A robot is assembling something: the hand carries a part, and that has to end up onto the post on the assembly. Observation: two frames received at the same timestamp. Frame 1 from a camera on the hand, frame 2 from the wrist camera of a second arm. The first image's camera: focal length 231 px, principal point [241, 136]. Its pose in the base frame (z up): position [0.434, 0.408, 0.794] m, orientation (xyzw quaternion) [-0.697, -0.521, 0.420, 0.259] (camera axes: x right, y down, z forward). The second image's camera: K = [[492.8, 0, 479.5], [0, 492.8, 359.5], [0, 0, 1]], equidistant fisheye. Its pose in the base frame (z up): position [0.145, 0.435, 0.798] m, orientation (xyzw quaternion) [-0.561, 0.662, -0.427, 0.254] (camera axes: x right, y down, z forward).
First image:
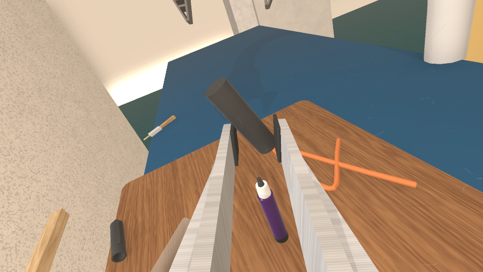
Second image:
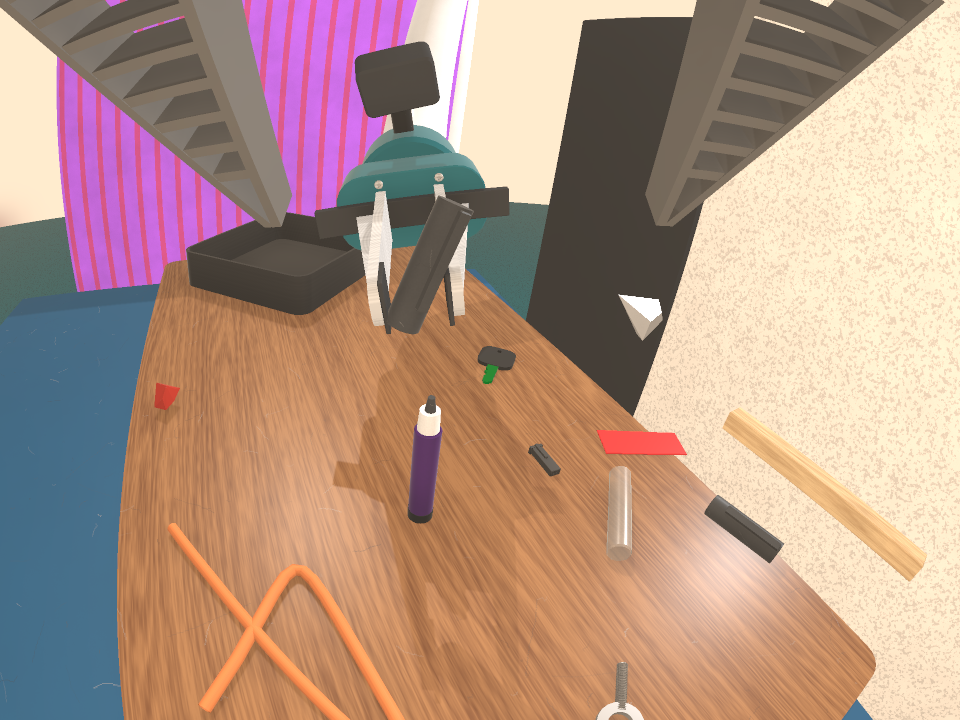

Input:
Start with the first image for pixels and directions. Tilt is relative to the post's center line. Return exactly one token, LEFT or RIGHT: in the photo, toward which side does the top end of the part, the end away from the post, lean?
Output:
LEFT
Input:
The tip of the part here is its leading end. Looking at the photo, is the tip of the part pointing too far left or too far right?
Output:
It's pointing too far right.
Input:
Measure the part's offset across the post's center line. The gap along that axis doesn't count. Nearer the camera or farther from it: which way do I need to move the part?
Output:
Farther from it.
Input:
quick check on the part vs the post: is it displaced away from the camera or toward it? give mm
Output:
toward the camera, 6.9 mm
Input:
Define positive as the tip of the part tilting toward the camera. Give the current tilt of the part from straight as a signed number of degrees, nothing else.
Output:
-4
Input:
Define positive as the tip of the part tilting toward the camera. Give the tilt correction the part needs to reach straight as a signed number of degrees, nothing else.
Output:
4
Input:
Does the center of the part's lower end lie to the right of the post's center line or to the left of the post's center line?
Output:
right
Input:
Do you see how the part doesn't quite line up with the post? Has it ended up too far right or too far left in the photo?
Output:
It's ended up too far right.
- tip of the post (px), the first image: [258, 178]
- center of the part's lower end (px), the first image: [267, 145]
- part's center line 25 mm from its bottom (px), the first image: [244, 119]
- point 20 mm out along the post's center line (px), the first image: [250, 157]
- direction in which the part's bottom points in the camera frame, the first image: [0.59, 0.61, 0.53]
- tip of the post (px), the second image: [431, 397]
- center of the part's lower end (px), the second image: [402, 325]
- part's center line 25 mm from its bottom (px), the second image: [427, 267]
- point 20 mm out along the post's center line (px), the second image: [436, 355]
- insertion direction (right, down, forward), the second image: [-0.14, 0.85, 0.51]
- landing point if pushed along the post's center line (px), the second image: [397, 388]
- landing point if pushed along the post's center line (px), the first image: [278, 178]
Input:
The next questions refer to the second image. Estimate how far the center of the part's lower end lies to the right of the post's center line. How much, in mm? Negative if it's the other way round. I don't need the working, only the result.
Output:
-14.4
